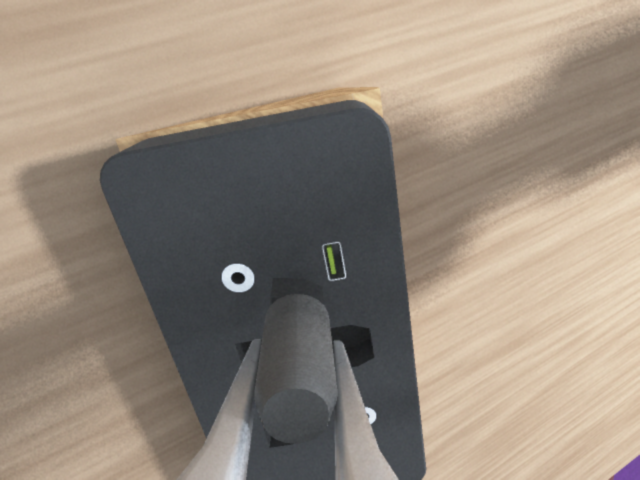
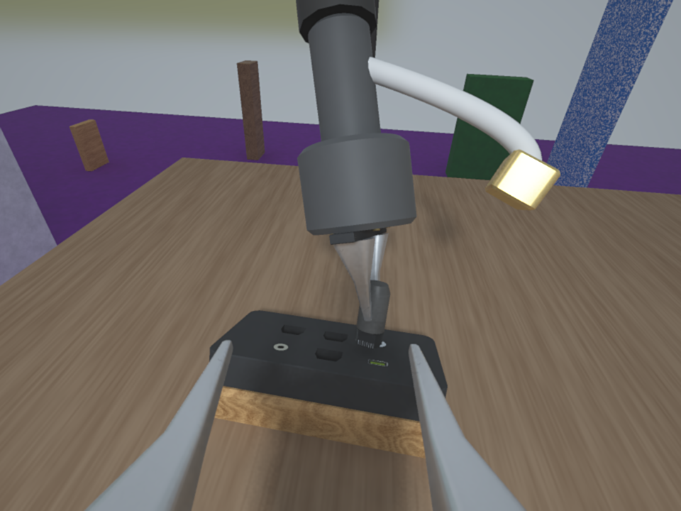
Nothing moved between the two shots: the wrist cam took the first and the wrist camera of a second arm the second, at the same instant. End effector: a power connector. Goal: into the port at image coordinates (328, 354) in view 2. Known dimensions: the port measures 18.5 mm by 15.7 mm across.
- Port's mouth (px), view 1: (350, 346)
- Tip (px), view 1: (297, 303)
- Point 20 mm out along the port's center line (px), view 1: (356, 389)
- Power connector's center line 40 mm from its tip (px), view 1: (296, 398)
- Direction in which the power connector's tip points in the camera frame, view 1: [-0.04, -0.38, 0.92]
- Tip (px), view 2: (368, 342)
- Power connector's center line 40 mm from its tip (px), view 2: (376, 290)
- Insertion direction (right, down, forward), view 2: [-0.10, 0.98, 0.19]
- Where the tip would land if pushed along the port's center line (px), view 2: (366, 352)
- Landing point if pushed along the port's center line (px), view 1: (298, 291)
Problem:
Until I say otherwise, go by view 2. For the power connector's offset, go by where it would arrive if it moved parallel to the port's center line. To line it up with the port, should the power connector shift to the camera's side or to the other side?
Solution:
the camera's side
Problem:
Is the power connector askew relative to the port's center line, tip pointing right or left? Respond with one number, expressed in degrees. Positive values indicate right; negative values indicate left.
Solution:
-1
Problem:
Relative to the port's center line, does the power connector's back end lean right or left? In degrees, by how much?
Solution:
Right, 1 deg
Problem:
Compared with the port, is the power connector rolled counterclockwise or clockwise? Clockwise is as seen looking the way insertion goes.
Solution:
Clockwise
